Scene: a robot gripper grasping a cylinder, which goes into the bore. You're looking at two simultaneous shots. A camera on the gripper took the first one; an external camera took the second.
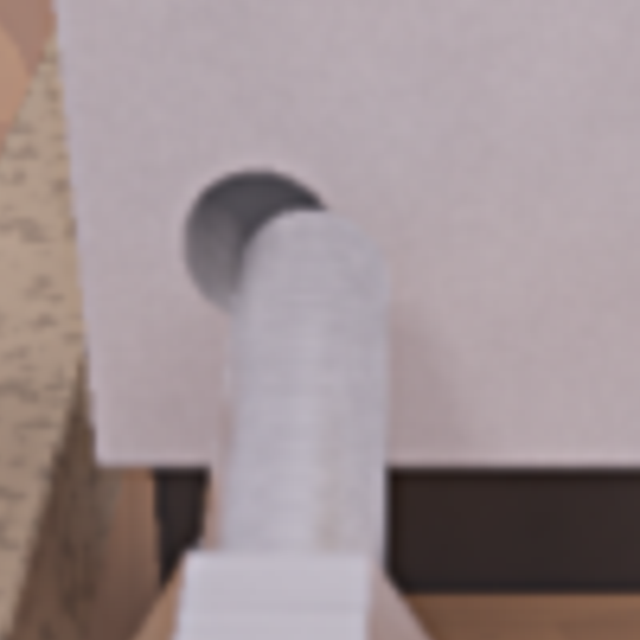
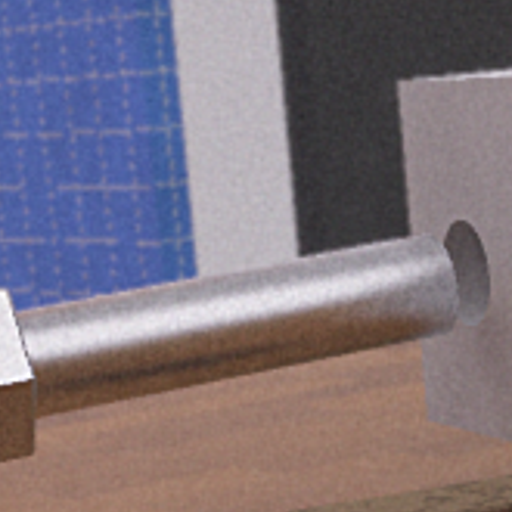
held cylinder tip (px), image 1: (313, 282)
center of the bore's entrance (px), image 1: (259, 247)
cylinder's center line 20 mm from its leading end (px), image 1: (303, 410)
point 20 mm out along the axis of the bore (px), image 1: (246, 354)
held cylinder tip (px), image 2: (435, 284)
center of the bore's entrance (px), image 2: (465, 273)
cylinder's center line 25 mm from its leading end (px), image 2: (238, 323)
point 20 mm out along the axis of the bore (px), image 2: (312, 293)
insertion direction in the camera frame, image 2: [0.92, -0.13, 0.37]
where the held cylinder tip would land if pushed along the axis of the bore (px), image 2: (482, 278)
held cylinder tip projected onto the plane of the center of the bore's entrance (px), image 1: (315, 251)
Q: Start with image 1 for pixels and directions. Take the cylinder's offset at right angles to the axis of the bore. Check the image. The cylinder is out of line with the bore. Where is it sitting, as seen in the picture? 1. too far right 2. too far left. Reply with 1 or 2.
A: 1
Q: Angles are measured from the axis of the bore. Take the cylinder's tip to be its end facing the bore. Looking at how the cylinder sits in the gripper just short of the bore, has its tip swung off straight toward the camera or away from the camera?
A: Its tip has swung 3° toward the camera.
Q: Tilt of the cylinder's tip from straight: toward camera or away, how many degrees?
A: Toward, 3°
